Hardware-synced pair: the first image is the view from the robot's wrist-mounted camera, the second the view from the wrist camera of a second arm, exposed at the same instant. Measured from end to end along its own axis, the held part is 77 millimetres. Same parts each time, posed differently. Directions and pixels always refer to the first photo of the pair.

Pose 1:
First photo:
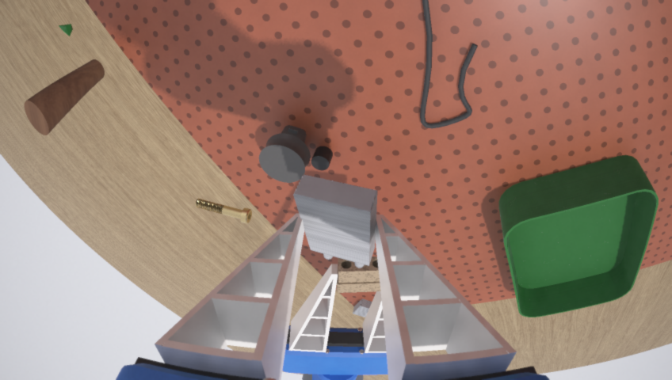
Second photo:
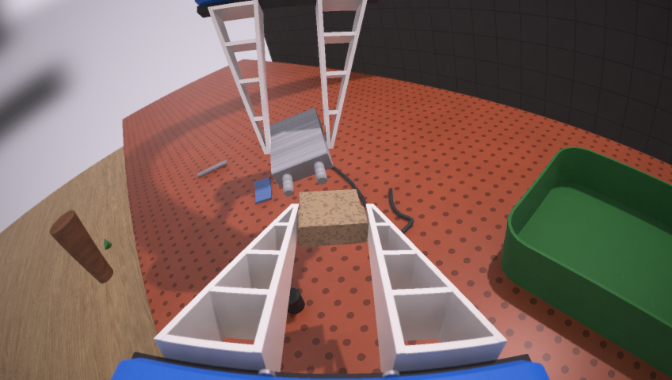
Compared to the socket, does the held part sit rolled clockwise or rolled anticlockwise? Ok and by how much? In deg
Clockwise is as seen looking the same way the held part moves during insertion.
20° clockwise

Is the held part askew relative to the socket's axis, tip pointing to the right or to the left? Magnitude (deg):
3° right

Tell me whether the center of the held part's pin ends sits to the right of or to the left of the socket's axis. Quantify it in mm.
13 mm left

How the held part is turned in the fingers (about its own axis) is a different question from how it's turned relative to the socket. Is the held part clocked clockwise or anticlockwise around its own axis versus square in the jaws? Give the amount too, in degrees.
17° clockwise

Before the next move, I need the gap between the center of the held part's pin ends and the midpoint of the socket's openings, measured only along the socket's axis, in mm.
10

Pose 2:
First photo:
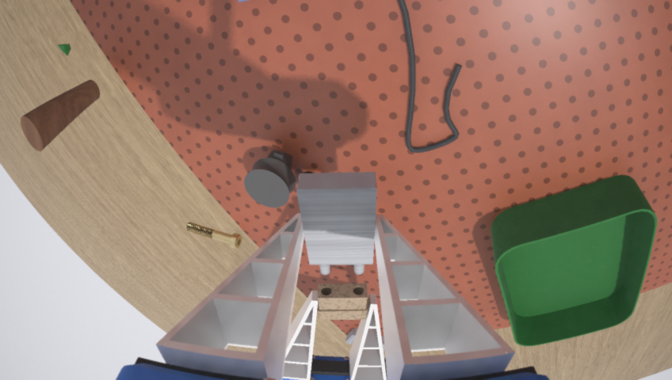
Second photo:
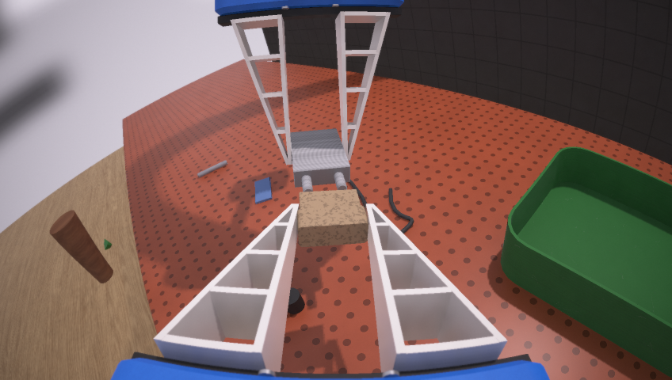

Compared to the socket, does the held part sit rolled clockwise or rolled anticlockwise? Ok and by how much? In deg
2° clockwise

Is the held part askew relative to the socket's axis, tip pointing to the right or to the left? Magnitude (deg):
2° right

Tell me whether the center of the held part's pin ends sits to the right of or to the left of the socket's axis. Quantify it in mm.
0 mm

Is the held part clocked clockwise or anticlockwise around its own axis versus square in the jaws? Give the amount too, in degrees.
0°

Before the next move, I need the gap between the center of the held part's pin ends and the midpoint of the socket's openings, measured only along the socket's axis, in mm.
16

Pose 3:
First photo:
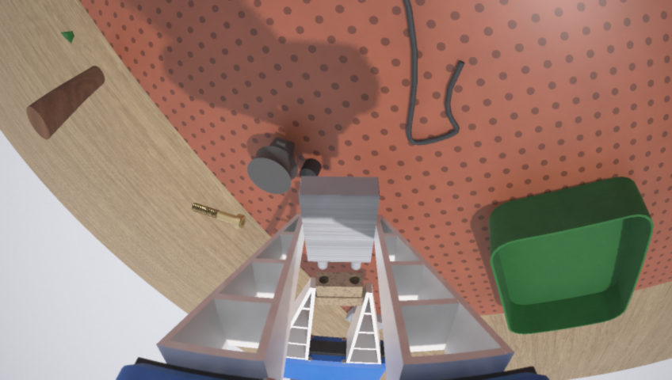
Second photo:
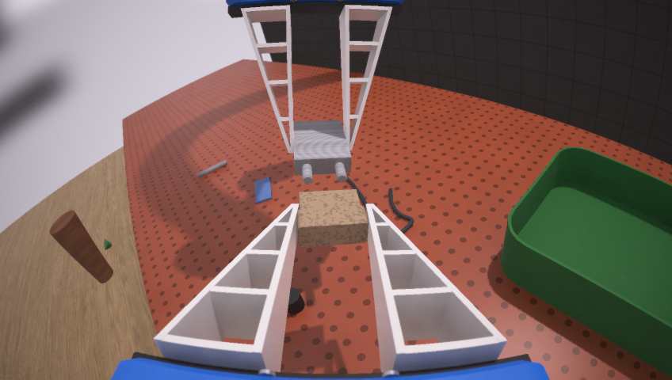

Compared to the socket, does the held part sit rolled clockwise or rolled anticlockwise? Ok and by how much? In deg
0°

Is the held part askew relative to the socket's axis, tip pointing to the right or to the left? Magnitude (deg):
0°

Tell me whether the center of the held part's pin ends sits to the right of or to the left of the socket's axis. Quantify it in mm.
0 mm

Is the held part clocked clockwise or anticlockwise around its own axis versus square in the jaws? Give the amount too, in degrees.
0°

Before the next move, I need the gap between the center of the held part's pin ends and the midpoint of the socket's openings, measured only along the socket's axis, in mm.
20

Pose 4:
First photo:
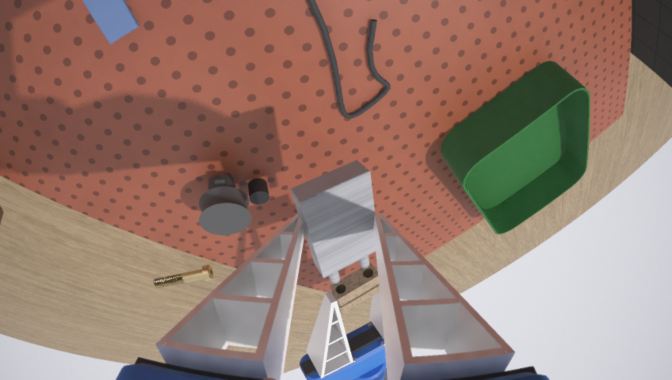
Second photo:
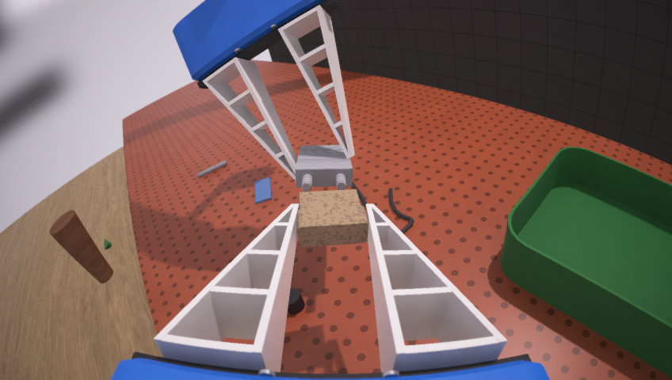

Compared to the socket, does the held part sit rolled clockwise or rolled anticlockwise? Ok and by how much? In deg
0°

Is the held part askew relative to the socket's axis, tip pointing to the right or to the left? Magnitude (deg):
0°

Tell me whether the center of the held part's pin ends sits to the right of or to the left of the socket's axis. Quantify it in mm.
2 mm left

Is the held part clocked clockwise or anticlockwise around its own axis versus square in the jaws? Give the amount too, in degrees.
29° anticlockwise

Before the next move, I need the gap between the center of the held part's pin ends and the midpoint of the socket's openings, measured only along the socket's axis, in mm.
14

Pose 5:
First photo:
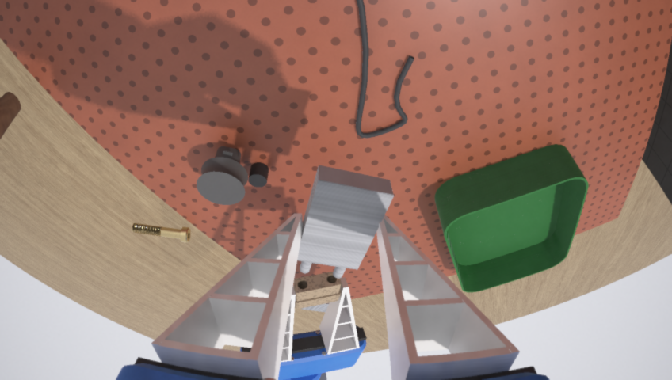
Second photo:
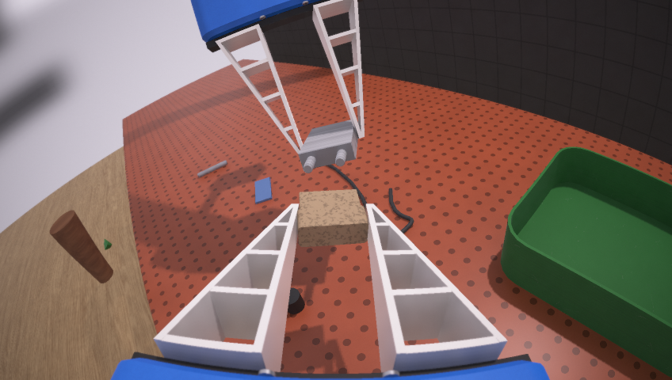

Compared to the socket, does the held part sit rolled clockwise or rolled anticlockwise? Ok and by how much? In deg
16° clockwise

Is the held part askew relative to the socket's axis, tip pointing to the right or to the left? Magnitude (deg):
8° left

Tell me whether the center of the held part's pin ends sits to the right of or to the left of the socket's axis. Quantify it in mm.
2 mm right

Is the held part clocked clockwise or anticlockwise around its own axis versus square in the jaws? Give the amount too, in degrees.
3° anticlockwise

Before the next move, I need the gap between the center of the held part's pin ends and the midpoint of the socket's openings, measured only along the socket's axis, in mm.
28
